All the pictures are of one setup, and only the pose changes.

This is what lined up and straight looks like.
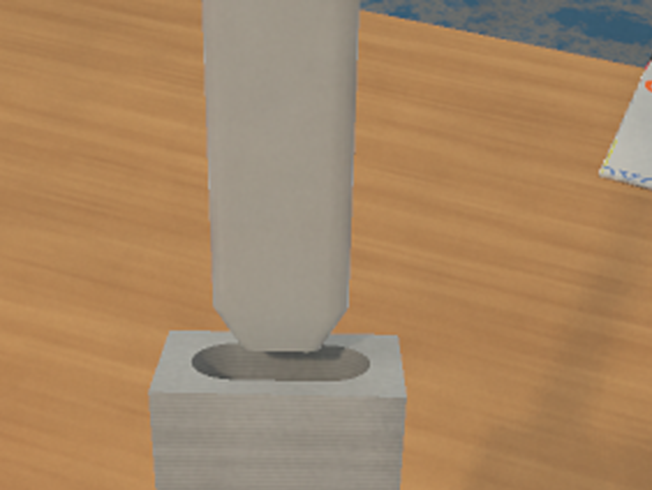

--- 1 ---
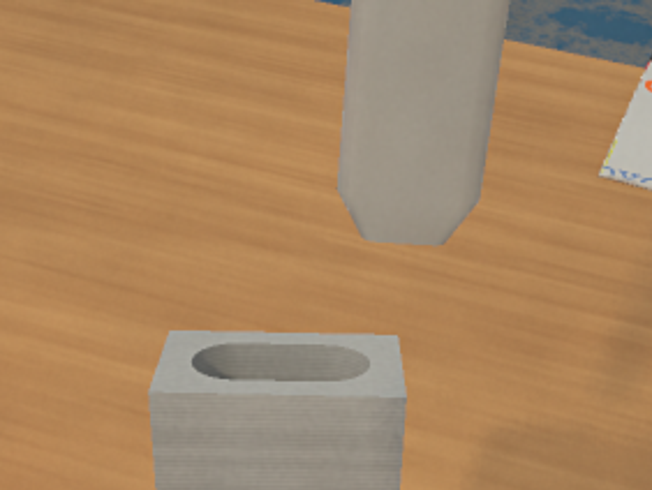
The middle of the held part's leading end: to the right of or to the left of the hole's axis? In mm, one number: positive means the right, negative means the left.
+11.0
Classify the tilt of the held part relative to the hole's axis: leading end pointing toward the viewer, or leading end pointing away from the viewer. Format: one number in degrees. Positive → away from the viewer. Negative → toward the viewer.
0
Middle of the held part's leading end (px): (403,239)

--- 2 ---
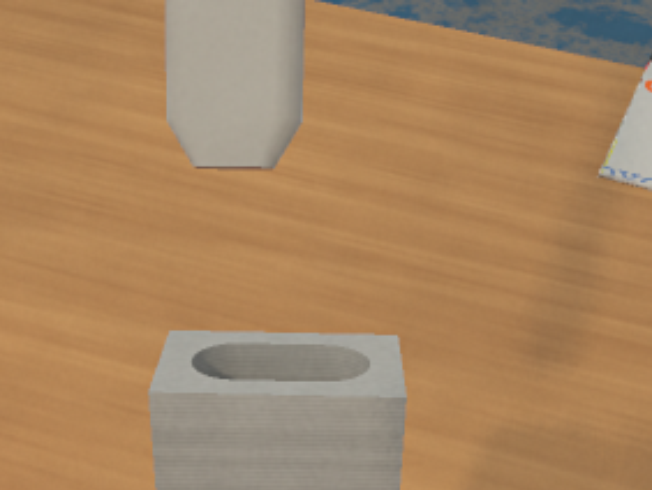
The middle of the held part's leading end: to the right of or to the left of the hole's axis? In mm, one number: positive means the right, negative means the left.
-4.2
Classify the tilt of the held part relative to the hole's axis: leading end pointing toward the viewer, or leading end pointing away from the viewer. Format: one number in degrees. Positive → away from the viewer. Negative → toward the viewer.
-18
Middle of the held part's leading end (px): (233,168)

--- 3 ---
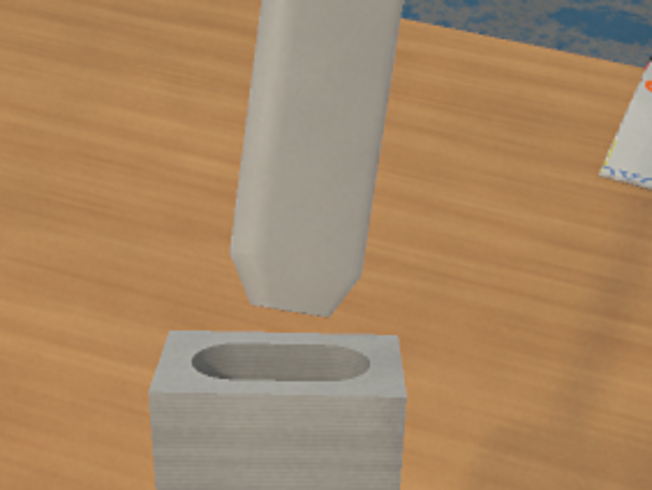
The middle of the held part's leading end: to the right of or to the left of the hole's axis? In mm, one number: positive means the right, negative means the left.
+0.9
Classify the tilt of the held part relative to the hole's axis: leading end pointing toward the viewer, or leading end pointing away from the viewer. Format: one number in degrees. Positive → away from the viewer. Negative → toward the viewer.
-21
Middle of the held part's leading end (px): (290,311)

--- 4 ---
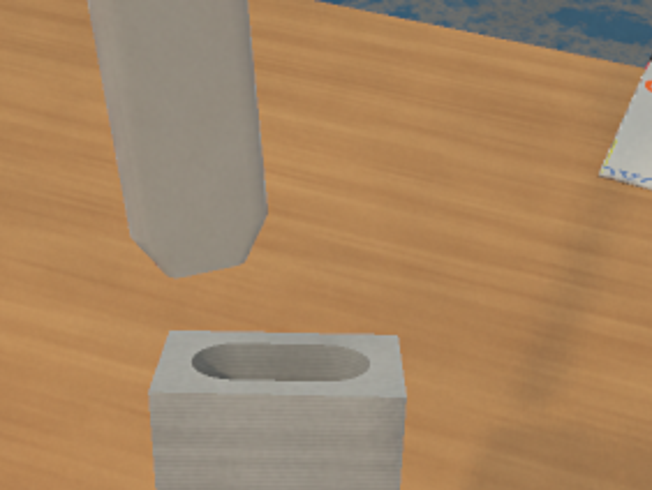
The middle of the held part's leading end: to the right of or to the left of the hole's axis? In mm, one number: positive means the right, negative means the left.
-6.8
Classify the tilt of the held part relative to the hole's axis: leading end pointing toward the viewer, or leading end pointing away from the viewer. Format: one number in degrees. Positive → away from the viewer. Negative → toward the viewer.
+5
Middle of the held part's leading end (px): (205,266)

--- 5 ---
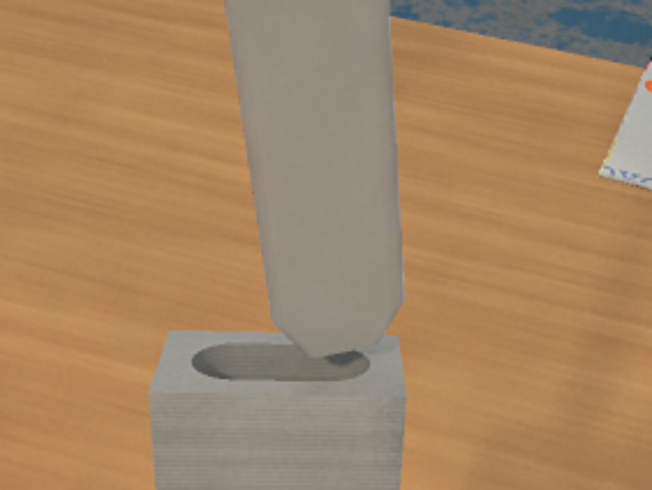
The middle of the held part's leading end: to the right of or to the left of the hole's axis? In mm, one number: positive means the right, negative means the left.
+5.8
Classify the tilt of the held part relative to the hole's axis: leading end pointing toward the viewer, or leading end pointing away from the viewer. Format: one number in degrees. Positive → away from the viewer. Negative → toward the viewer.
+8
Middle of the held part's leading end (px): (342,345)

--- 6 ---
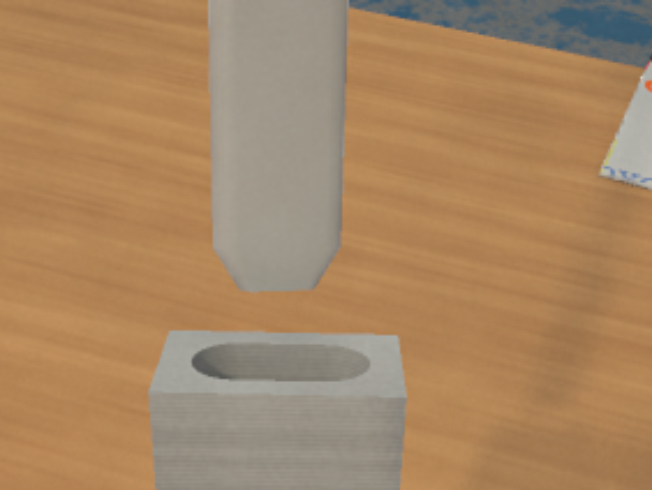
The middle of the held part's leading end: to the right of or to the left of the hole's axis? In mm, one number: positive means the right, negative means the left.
-0.3
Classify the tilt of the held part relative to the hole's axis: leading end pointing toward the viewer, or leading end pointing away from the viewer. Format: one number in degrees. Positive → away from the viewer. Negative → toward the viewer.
-9
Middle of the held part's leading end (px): (277,288)

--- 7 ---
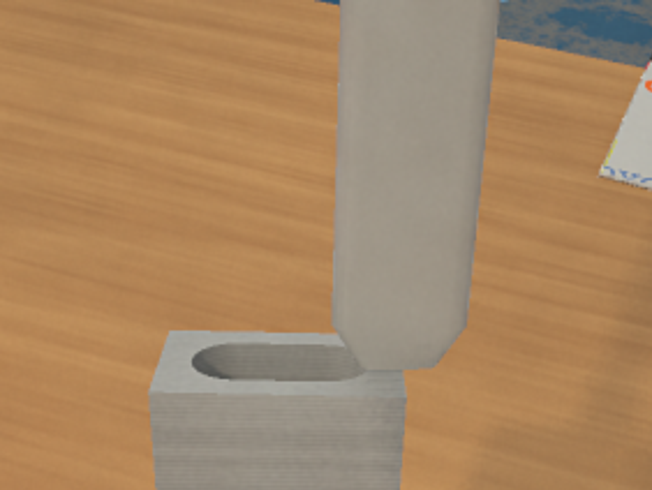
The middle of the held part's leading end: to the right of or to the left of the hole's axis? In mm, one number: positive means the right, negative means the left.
+11.1
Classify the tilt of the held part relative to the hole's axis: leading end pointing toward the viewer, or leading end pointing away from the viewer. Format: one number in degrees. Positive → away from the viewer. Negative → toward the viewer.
0
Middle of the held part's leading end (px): (396,363)
